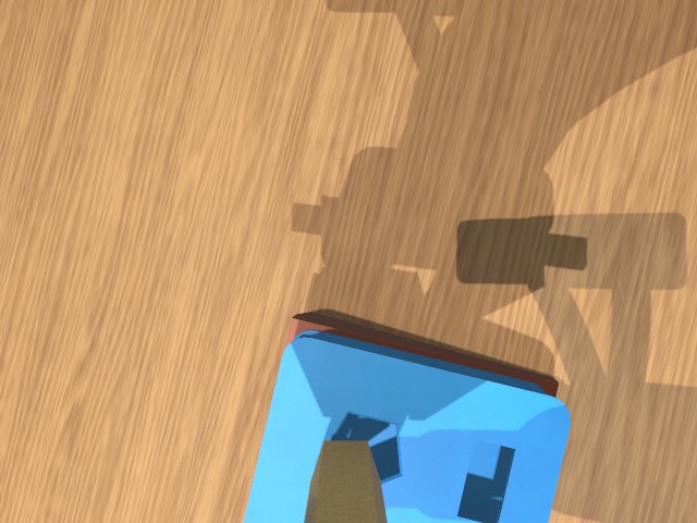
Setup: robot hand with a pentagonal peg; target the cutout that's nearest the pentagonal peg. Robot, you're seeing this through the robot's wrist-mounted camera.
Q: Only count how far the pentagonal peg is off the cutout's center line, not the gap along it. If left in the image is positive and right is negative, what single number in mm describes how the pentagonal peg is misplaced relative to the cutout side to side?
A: +7.7 mm
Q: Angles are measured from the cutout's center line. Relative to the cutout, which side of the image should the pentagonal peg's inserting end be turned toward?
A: Right
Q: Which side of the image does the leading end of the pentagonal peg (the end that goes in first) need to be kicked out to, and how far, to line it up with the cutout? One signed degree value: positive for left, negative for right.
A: -2°
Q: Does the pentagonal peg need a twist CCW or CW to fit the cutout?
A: It needs a 13° twist CW.
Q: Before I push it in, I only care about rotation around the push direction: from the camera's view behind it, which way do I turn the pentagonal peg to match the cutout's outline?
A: Clockwise
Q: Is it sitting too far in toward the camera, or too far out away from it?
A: Too far out away from it
